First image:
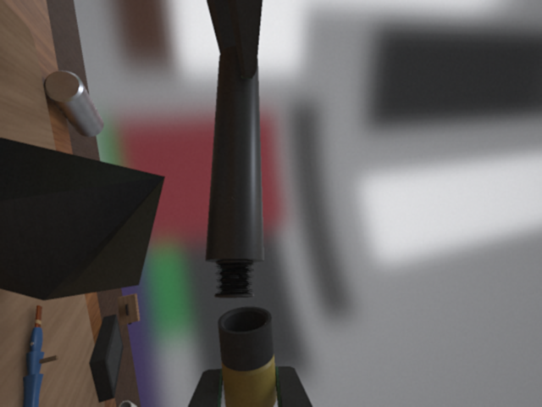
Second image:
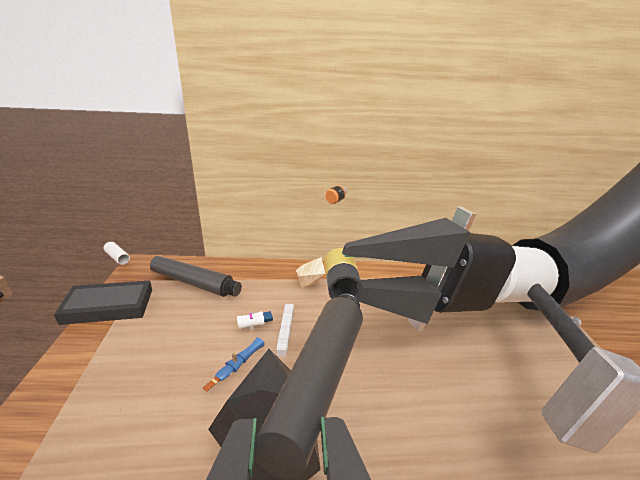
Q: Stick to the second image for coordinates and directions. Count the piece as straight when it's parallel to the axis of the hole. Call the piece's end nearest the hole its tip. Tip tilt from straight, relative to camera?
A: 15° away from the camera.

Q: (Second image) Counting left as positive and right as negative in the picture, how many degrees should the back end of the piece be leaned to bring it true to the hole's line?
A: -17°

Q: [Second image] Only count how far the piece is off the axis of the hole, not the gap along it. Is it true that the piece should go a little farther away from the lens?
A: No

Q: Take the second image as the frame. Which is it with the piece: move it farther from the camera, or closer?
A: Move it closer to the camera, 3.4 mm.
